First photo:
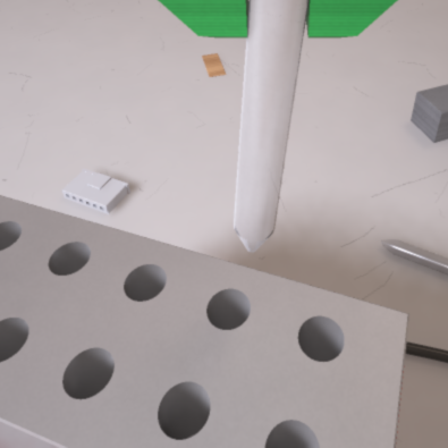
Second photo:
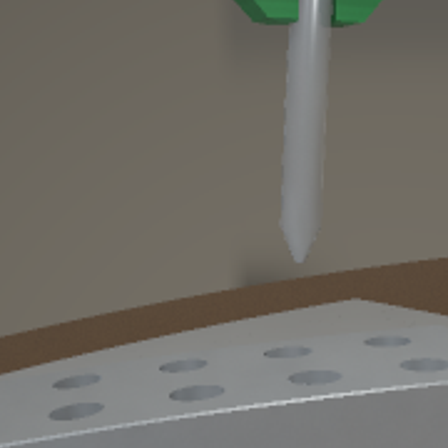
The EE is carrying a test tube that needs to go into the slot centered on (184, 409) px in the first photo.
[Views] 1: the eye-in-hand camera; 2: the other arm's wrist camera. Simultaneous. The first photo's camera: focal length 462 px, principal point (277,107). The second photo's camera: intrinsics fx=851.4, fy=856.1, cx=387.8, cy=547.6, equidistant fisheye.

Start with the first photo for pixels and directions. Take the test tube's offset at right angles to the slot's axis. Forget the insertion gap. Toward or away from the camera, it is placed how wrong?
Too far away from the camera
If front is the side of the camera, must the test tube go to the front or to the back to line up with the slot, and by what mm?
To the front, 22.5 mm.
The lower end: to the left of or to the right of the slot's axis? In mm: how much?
19.6 mm right
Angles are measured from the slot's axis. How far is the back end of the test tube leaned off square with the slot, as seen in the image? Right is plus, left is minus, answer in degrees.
6°
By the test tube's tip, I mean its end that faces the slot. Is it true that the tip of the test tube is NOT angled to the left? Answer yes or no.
no
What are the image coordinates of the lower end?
(251,248)
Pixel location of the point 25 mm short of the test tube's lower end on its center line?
(260,170)
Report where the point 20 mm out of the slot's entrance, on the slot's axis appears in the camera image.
(171,364)
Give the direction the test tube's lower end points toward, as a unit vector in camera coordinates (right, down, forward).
[-0.10, 0.81, 0.58]
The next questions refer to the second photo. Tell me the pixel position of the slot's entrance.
(314,377)
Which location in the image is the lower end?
(299,262)
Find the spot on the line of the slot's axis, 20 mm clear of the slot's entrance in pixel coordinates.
(309,279)
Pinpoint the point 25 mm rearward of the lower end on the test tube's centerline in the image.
(303,154)
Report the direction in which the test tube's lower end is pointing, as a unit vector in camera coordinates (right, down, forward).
[-0.05, 0.92, 0.38]
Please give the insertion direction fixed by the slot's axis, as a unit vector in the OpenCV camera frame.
[0.02, 0.89, 0.45]
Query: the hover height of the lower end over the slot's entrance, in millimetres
19.8
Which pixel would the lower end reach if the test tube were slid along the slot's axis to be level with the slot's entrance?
(303,345)
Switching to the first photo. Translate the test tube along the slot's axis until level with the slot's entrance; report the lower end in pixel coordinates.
(254,296)
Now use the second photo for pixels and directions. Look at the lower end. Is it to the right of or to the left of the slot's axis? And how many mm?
2.0 mm left
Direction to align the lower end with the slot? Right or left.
right
